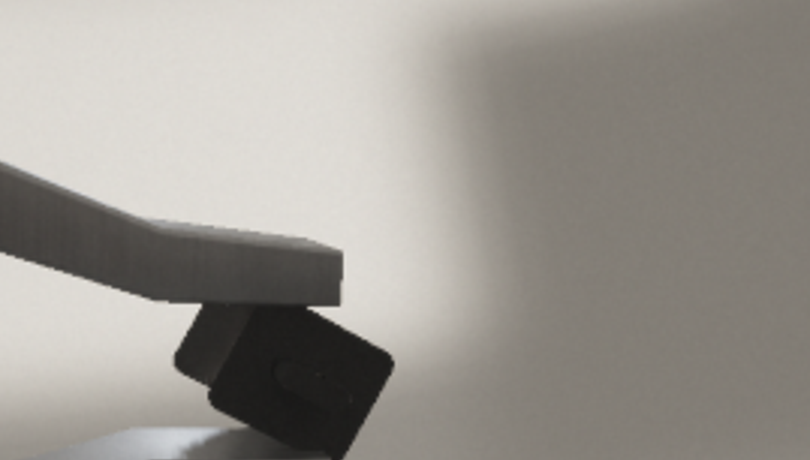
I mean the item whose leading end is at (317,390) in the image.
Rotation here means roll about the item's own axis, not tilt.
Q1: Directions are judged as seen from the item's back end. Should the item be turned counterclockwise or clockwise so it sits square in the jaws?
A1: clockwise
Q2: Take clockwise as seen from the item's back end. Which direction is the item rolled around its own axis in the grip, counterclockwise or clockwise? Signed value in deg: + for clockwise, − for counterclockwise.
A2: -26.9
